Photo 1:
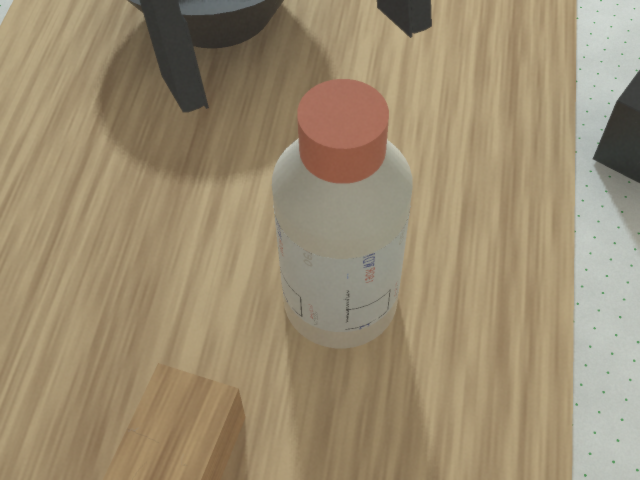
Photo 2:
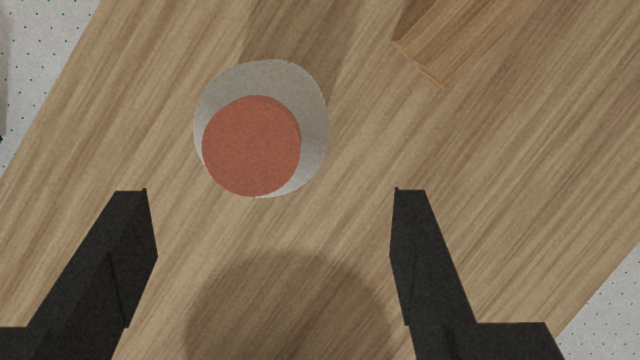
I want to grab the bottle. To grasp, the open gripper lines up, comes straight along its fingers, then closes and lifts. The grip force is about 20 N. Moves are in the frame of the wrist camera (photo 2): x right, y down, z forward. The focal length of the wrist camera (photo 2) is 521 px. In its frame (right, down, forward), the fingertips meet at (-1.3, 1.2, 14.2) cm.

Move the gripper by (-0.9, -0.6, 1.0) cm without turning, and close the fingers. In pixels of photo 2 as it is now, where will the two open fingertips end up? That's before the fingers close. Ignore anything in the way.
(131, 200) and (355, 199)

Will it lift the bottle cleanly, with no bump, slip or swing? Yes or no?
No
